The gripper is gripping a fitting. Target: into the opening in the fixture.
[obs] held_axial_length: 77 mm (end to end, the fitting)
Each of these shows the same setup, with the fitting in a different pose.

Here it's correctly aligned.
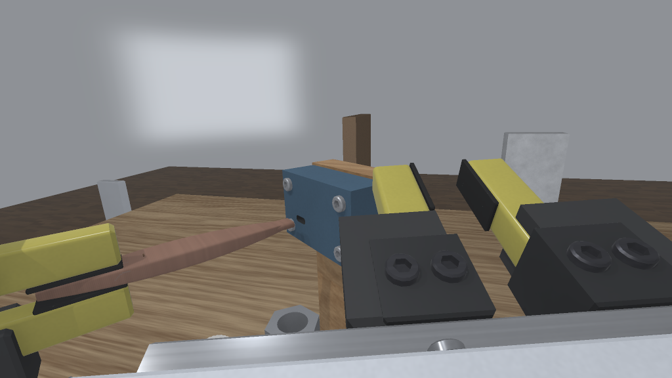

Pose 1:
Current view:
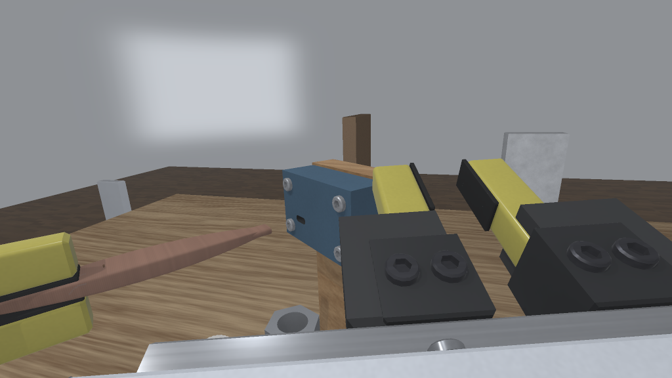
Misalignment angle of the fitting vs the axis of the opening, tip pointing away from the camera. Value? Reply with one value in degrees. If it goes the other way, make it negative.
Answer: 0

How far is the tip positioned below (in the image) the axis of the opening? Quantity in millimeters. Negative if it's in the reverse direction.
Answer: 0.0
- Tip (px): [268, 228]

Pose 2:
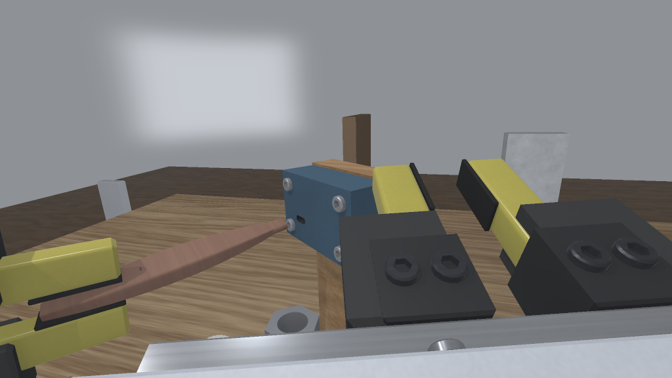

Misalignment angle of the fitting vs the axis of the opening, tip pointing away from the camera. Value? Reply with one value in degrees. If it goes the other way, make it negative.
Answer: -2
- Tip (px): [283, 223]

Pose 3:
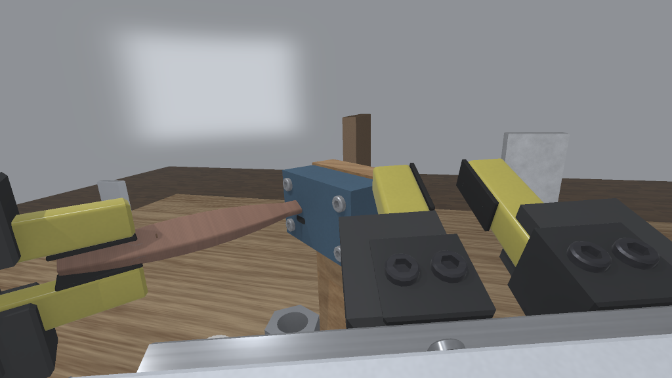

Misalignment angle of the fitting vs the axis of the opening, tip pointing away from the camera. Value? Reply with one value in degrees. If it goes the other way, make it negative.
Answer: -3

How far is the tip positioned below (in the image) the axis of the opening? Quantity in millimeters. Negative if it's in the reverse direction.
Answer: -5.6
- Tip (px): [298, 206]

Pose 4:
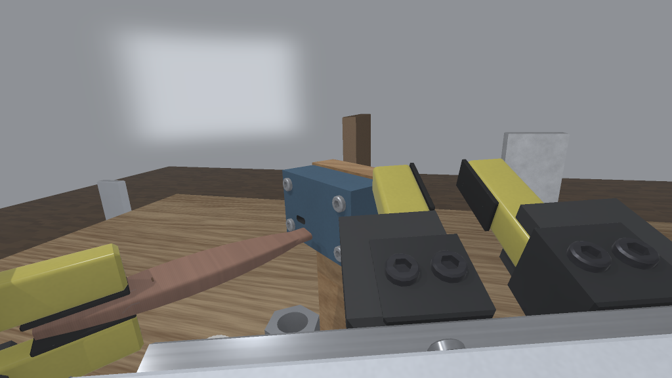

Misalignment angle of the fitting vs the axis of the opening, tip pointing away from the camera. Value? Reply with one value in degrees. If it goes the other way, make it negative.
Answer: 0

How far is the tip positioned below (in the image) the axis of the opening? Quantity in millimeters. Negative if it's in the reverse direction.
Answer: 6.1
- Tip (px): [307, 233]

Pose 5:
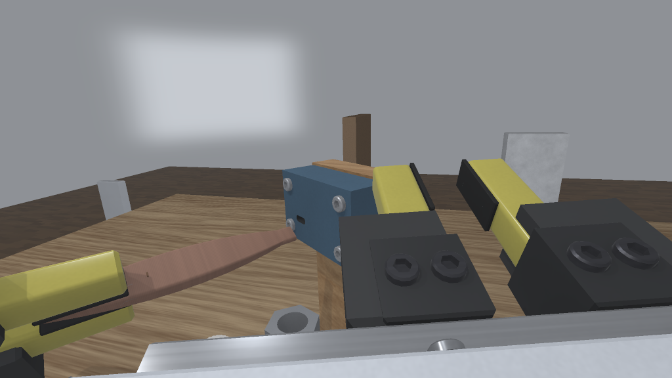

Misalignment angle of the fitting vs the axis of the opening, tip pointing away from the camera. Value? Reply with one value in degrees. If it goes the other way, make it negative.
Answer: 0

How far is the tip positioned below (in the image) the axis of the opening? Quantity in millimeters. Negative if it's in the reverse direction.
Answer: 4.5
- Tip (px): [292, 233]

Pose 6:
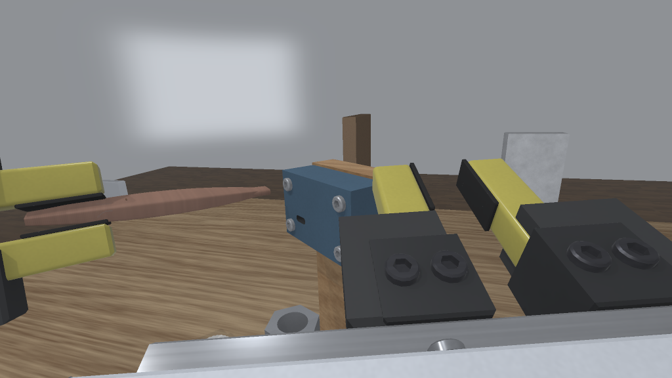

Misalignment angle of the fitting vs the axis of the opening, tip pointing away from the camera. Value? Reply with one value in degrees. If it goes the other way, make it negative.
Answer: 1

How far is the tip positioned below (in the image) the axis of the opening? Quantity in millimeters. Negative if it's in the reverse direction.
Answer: -15.8
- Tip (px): [267, 190]

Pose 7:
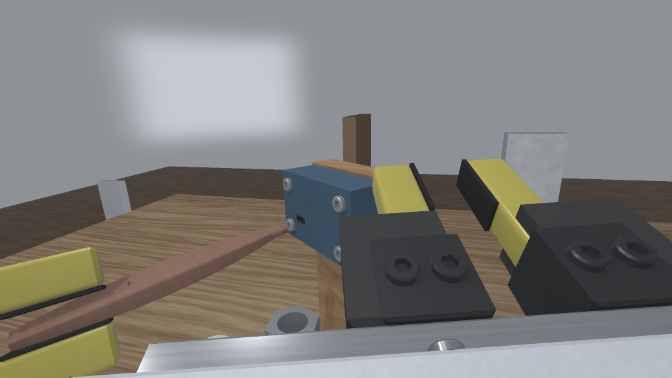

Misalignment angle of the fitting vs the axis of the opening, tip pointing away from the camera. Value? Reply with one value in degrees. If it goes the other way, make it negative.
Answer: 3

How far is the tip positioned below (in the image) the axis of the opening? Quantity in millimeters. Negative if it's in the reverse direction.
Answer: 1.3
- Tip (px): [283, 228]
